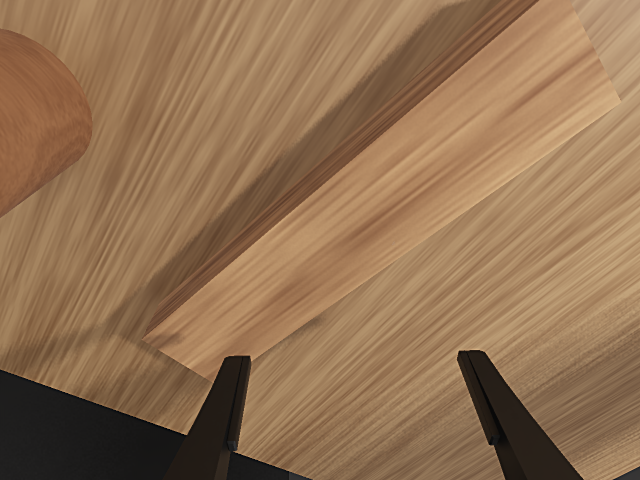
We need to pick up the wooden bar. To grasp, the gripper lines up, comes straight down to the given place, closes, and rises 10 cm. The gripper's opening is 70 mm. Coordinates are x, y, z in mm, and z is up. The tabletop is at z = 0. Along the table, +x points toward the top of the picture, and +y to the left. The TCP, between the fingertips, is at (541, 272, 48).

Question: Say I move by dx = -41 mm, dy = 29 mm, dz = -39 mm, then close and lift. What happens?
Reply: A finger hits the wooden bar on the way in.

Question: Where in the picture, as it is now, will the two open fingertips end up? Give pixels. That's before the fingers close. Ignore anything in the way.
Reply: (209, 353) and (357, 349)

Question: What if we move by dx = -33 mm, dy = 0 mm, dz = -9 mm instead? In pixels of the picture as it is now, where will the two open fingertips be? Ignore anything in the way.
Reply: (261, 397) and (435, 393)

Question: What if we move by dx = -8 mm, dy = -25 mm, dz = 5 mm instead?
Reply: (323, 387) and (530, 382)

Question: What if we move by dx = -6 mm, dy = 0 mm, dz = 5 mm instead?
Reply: (251, 382) and (457, 377)

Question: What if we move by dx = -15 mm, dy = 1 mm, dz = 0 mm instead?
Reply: (253, 388) and (447, 383)

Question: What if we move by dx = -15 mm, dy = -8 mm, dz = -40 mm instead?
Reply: (285, 311) and (443, 307)

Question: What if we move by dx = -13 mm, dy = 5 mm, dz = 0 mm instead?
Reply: (239, 383) and (435, 379)

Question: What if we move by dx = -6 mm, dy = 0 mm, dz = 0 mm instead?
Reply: (252, 370) and (454, 365)
